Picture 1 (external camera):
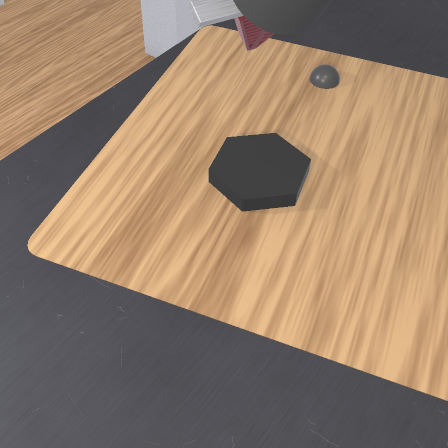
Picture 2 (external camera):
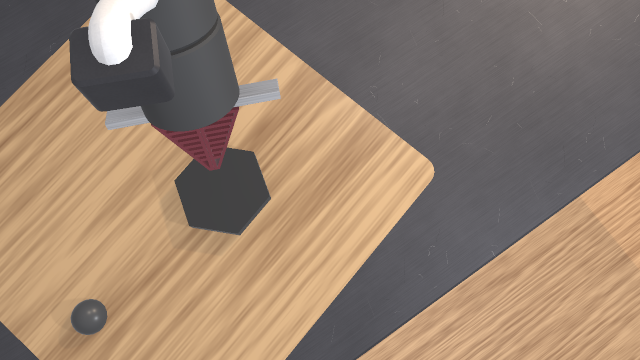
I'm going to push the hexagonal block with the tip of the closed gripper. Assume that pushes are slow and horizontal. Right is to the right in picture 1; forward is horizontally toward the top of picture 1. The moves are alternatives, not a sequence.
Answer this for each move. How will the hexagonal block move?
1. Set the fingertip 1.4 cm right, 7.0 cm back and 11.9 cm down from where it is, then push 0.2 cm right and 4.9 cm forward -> It slides along with almost no turn.
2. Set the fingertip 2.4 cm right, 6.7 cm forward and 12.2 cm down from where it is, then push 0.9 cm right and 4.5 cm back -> It slides, and turns clockwise by about 20° (seen from above).
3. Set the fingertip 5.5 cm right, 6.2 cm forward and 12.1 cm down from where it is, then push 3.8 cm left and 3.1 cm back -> It slides, and turns counterclockwise by about 15° (seen from above).
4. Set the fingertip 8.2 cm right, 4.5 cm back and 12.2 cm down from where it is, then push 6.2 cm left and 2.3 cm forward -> It slides, and turns clockwise by about 20° (seen from above).
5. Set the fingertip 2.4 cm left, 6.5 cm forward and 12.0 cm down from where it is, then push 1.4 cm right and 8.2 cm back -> It slides, and turns counterclockwise by about 50° (seen from above).
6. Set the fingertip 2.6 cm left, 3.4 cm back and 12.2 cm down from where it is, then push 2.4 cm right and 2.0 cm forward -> It slides along with almost no turn.
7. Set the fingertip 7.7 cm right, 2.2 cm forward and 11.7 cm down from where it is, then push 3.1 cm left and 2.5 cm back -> It slides, and turns clockwise by about 15° (seen from above).
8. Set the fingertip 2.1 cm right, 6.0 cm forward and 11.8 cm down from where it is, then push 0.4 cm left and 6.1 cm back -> It slides along with almost no turn.
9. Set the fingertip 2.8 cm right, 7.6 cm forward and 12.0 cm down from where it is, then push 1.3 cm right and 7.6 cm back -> It slides, and turns clockwise by about 45° (seen from above).
